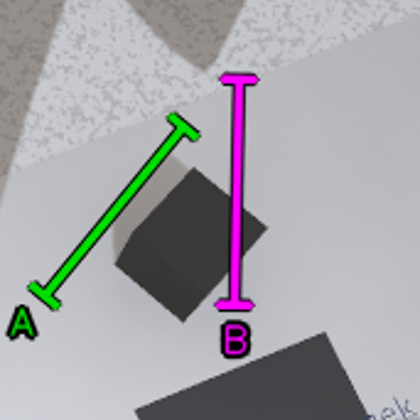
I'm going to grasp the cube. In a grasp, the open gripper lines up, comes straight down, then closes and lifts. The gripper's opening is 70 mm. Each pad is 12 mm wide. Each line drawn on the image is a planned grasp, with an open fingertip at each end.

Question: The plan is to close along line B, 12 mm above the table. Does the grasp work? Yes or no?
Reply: No
